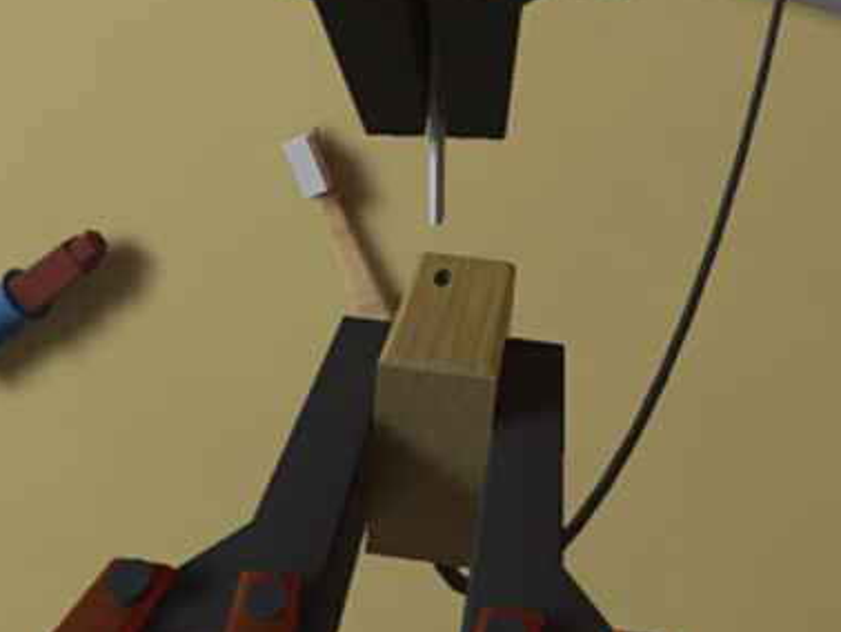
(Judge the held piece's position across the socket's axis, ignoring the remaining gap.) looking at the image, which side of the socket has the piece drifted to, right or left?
left

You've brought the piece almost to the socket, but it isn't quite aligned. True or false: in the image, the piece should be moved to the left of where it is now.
False

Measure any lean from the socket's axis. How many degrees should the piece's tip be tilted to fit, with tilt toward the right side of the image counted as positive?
-4°

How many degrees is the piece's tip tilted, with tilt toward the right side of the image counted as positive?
4°

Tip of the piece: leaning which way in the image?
Right
